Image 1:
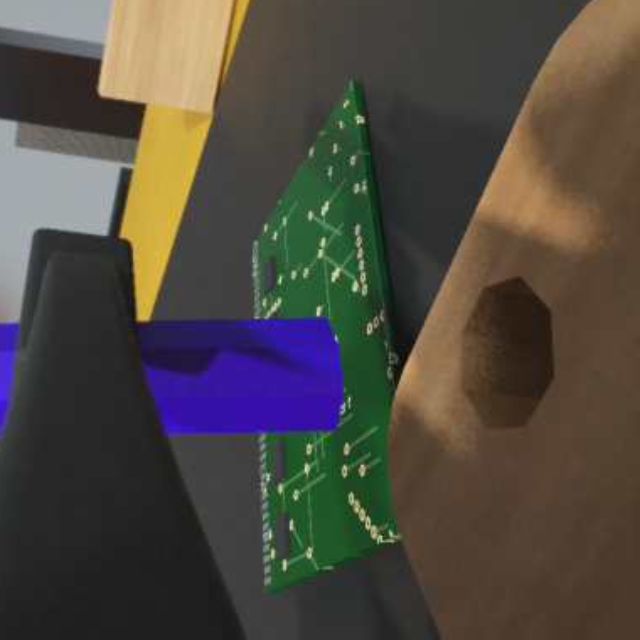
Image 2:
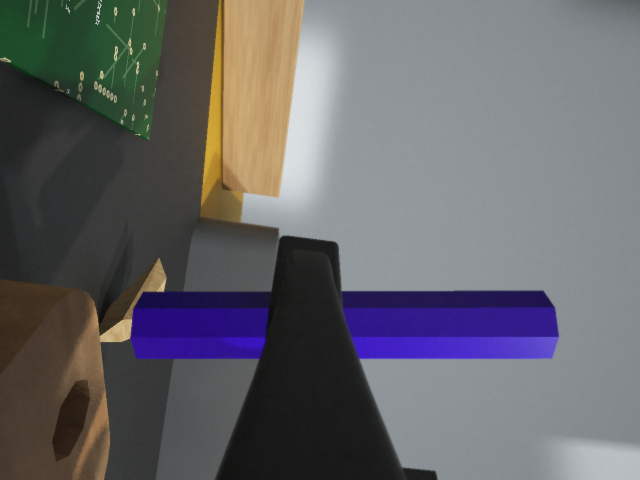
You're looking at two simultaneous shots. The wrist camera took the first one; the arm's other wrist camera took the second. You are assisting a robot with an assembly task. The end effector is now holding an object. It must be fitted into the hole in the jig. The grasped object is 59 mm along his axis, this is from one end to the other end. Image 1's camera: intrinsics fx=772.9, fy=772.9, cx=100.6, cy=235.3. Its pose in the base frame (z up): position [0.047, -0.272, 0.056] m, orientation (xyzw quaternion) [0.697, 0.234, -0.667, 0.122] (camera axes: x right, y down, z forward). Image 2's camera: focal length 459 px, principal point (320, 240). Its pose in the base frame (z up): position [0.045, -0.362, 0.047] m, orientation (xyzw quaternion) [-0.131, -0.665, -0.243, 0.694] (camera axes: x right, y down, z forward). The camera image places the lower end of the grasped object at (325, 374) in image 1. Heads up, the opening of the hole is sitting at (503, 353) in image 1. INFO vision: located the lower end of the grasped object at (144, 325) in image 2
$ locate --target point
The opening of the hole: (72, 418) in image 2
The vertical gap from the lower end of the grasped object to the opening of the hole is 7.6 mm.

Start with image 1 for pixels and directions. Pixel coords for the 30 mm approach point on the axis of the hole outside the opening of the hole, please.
(93, 297)

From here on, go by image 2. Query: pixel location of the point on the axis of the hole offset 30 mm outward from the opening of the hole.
(280, 440)

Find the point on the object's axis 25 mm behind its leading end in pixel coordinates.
(311, 325)

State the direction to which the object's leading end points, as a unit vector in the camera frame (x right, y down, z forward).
[-1.00, 0.00, 0.02]

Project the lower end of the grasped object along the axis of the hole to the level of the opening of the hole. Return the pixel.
(93, 319)

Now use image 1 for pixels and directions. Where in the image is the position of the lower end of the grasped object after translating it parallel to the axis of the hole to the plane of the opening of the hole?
(406, 385)

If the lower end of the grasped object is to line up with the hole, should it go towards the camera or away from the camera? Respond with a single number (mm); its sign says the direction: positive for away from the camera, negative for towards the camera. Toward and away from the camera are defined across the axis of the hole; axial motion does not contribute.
-13.7

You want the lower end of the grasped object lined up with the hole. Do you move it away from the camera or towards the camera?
Towards

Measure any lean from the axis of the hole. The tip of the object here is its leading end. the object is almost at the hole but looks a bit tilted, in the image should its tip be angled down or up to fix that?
its tip should be angled down.

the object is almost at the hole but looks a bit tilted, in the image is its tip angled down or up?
its tip is angled up.

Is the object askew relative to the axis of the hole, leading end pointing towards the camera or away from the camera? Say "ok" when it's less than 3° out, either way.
Towards

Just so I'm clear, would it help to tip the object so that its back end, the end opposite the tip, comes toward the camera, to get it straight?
Yes

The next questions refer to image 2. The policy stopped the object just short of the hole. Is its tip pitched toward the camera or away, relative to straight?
Its tip is pitched away from the camera.
